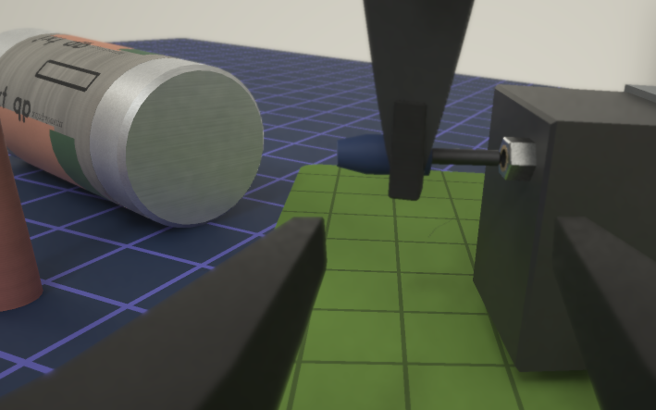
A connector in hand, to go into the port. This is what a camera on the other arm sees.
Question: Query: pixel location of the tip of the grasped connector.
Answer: [499, 158]

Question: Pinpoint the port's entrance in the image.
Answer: [503, 158]

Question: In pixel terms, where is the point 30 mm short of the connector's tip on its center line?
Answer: [379, 154]

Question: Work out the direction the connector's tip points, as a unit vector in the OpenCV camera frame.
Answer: [0.98, 0.01, 0.19]

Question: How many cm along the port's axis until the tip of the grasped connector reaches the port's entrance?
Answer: 0.11 cm

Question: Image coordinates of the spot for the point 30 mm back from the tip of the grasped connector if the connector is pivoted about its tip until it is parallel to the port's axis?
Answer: [379, 153]

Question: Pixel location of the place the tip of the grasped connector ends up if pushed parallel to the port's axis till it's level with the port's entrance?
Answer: [503, 158]

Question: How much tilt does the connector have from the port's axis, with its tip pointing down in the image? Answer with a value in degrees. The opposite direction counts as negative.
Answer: 0

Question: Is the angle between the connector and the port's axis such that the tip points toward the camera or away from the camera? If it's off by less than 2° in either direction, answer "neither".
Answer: neither
